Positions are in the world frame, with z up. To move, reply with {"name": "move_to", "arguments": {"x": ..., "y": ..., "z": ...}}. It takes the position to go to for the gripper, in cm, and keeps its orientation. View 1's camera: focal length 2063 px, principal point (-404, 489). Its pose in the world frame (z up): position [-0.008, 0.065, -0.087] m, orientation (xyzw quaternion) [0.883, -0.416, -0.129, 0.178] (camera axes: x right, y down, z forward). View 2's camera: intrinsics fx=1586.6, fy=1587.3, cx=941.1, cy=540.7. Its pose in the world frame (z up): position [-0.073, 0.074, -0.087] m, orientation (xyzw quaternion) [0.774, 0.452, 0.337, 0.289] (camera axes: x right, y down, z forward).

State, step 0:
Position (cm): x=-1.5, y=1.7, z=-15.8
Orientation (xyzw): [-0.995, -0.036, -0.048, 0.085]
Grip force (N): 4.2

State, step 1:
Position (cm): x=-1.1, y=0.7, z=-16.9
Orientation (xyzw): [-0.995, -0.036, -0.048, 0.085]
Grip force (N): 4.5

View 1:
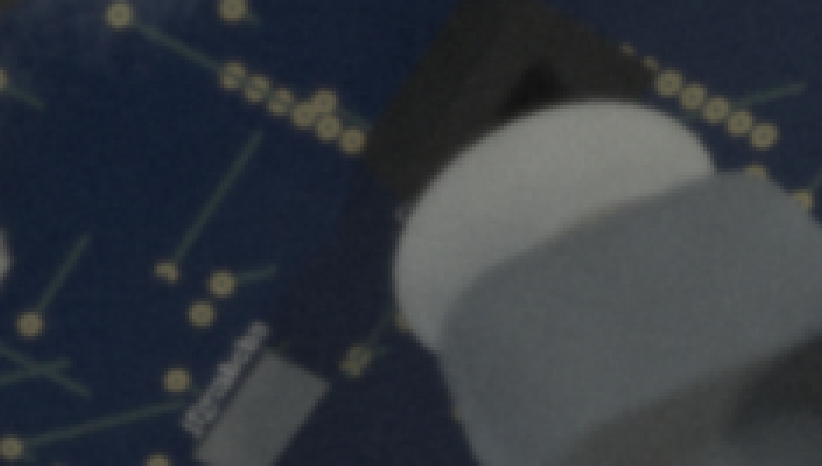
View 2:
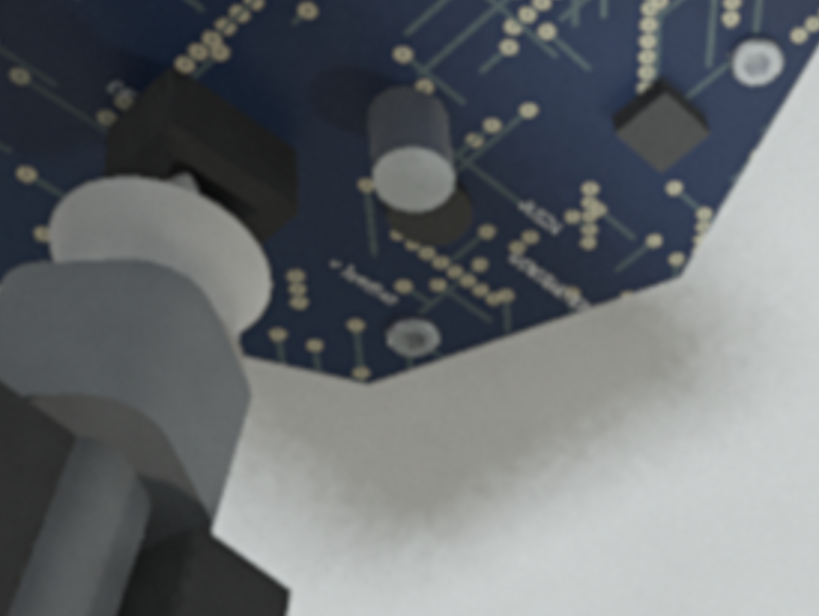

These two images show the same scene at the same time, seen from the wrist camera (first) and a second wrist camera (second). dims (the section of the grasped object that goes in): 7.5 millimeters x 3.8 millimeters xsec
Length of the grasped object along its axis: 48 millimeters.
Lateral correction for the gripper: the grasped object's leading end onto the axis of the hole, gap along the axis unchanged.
{"name": "move_to", "arguments": {"x": -0.9, "y": 0.7, "z": -16.9}}
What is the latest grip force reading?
4.5 N
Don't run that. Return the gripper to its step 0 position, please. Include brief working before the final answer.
Now at x=-1.1, y=0.7, z=-16.9
Move by x=-0.4, y=1.0, z=1.1
x: -1.1 - 0.4 = -1.5
y: 0.7 + 1.0 = 1.7
z: -16.9 + 1.1 = -15.8
So: {"name": "move_to", "arguments": {"x": -1.5, "y": 1.7, "z": -15.8}}
